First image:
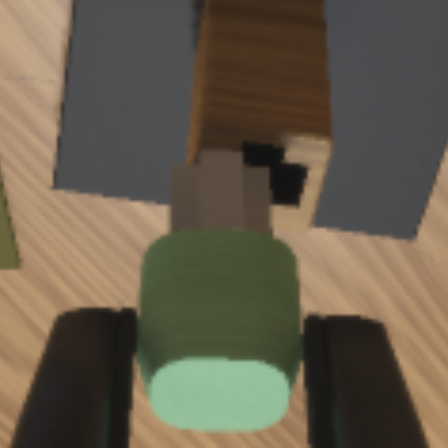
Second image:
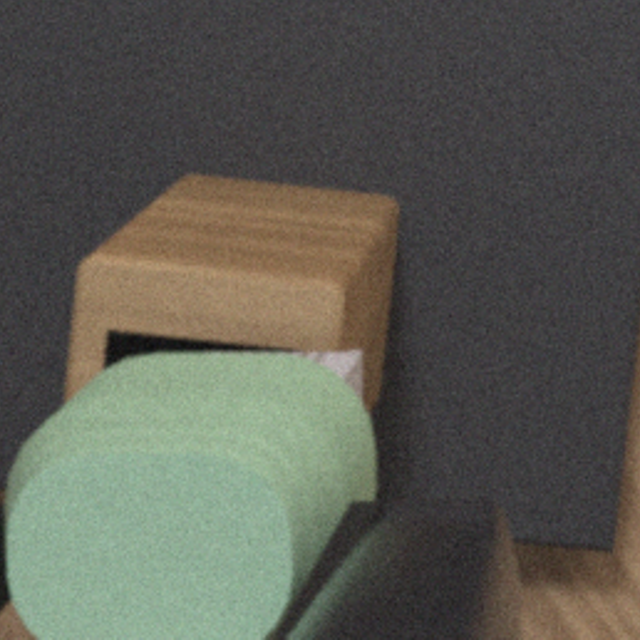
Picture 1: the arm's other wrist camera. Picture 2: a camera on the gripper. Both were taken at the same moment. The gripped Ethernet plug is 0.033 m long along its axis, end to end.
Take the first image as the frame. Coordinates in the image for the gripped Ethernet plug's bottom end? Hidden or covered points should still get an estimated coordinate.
(219, 185)

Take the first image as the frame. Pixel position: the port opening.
(256, 180)

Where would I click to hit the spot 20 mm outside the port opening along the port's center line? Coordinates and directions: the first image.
(255, 295)

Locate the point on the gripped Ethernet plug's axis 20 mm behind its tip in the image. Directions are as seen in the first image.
(219, 302)

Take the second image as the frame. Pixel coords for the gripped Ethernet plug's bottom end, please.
(267, 404)

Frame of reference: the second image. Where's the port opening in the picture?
(198, 394)

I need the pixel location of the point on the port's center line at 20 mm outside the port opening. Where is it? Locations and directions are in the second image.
(136, 475)

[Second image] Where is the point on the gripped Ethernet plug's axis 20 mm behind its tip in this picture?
(202, 489)

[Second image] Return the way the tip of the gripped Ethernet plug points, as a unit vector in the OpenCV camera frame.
[-0.02, -0.08, 1.00]

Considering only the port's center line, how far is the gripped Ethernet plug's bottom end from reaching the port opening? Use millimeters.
2 mm

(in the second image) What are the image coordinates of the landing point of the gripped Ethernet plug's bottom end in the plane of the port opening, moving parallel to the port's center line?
(271, 398)

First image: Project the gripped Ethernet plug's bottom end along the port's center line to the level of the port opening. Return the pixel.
(220, 176)

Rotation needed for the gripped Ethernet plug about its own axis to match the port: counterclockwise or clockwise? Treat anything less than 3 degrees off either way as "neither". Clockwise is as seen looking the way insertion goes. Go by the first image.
Clockwise

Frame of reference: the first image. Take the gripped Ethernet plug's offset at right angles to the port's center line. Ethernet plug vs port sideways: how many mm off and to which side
4 mm, left

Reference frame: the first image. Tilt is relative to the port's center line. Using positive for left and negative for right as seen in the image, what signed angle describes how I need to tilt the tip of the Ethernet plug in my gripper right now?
-2°

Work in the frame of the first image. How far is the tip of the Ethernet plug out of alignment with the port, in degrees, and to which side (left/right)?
2 degrees, left

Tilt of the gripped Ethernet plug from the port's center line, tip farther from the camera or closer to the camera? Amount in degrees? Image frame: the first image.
0 degrees
